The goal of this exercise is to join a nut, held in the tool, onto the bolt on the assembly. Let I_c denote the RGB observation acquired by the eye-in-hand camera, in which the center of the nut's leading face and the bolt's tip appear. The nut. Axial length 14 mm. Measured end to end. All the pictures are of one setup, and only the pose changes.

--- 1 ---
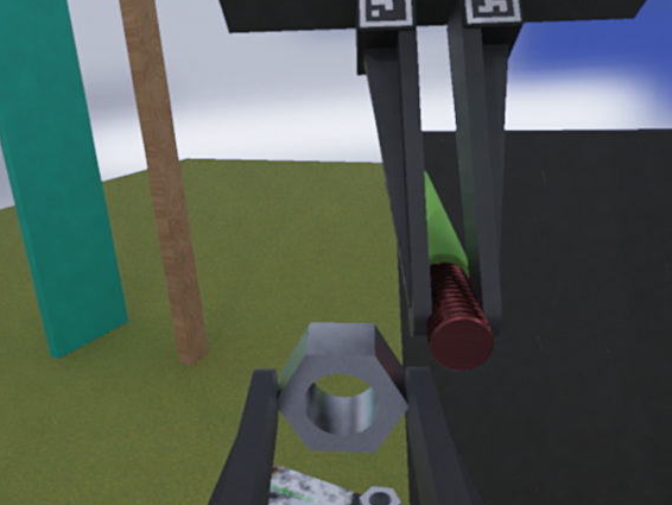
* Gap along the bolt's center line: 5 mm

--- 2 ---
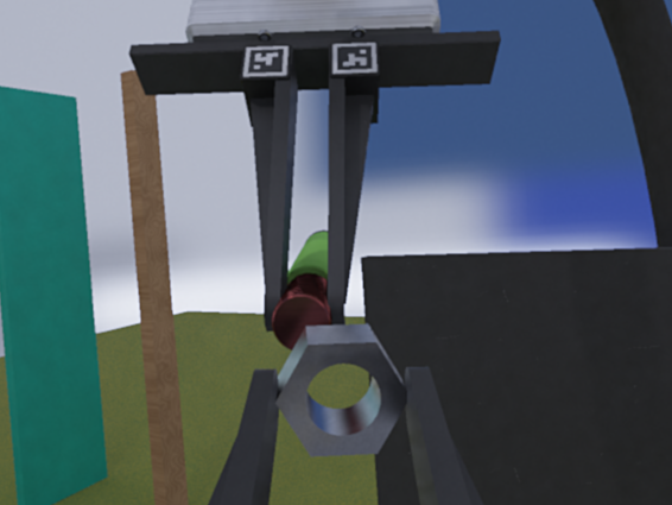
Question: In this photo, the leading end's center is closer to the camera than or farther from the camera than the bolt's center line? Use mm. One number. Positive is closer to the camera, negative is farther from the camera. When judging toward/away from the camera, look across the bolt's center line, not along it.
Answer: -8
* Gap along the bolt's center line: 11 mm

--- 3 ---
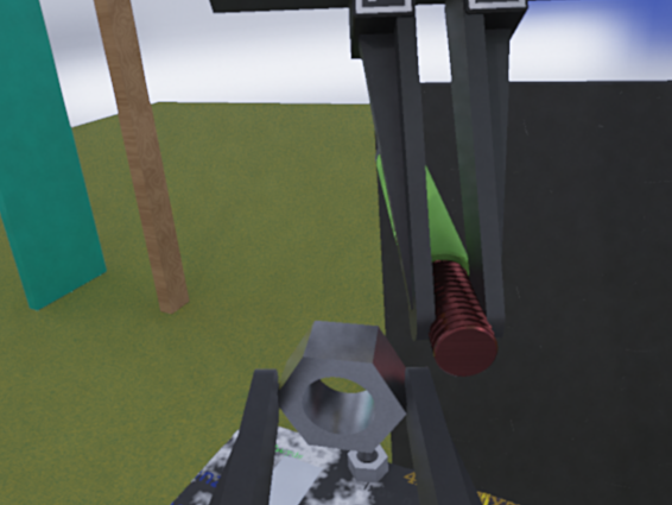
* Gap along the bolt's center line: 3 mm
